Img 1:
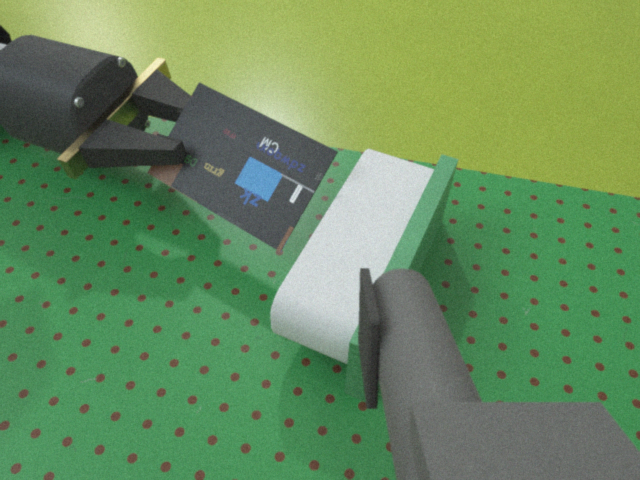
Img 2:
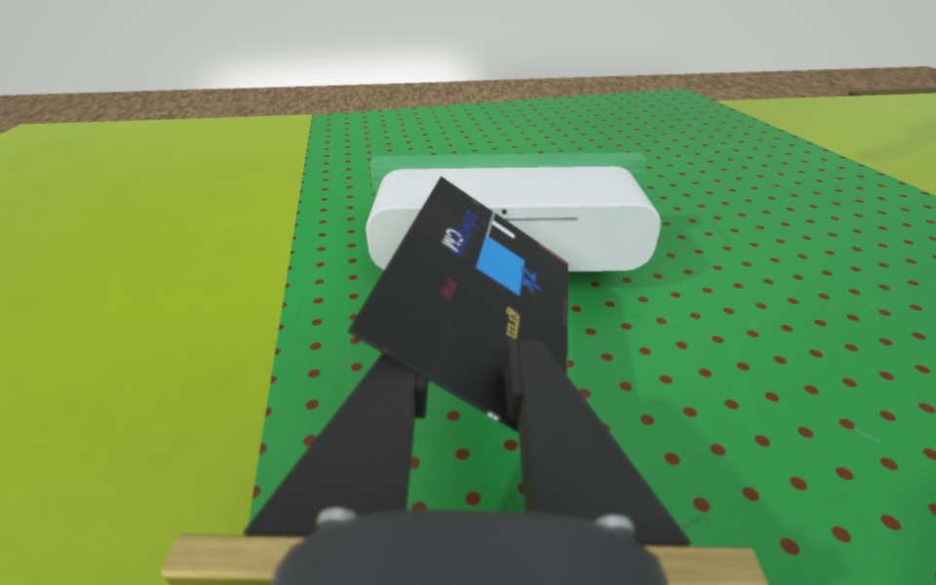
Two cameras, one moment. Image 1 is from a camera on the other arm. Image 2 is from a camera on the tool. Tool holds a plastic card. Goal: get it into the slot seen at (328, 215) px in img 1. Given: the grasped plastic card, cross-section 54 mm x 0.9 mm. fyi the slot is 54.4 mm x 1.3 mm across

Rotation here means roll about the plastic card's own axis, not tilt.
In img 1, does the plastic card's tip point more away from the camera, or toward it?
Toward
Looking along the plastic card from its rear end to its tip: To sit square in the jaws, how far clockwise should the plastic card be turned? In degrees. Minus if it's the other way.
-29.8
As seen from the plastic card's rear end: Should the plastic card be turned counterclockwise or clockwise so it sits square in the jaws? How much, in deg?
Counterclockwise, 29.8 deg
